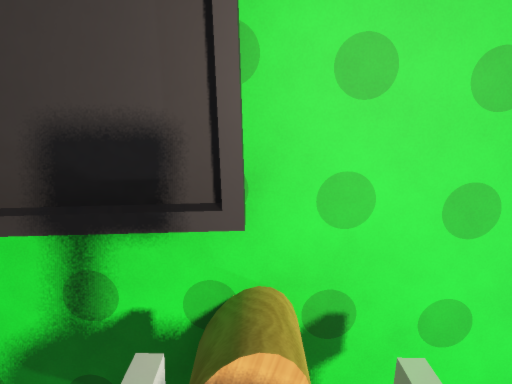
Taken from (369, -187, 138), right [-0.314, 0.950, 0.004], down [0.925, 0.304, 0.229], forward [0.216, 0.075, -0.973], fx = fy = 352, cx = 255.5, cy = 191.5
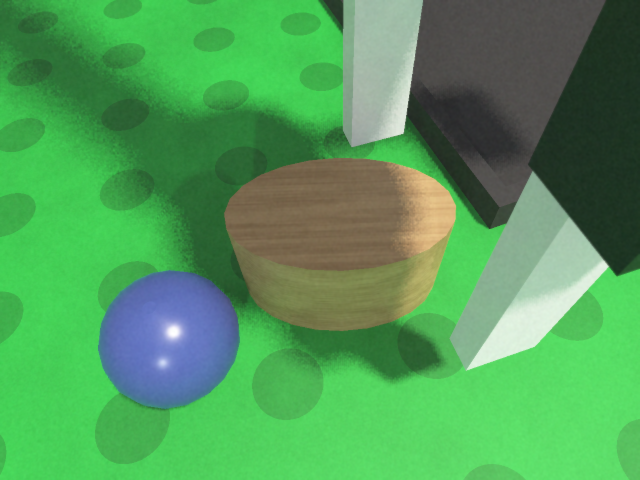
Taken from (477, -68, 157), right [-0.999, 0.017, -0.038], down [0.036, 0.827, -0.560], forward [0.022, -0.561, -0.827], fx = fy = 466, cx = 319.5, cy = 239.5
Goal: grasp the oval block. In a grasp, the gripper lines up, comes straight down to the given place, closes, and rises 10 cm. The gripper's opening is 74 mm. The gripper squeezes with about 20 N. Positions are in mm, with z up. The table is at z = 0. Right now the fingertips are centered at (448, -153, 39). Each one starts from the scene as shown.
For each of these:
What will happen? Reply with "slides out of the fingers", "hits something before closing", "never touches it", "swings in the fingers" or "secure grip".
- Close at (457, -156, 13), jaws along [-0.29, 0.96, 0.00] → secure grip
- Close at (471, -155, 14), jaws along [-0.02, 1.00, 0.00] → secure grip
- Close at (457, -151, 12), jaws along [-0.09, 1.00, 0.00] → secure grip
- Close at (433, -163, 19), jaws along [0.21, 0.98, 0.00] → slides out of the fingers
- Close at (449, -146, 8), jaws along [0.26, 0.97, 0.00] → secure grip
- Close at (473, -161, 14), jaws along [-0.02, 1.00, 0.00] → secure grip
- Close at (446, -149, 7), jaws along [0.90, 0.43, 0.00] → hits something before closing
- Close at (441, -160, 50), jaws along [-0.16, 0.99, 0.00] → never touches it
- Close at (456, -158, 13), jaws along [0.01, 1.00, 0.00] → secure grip
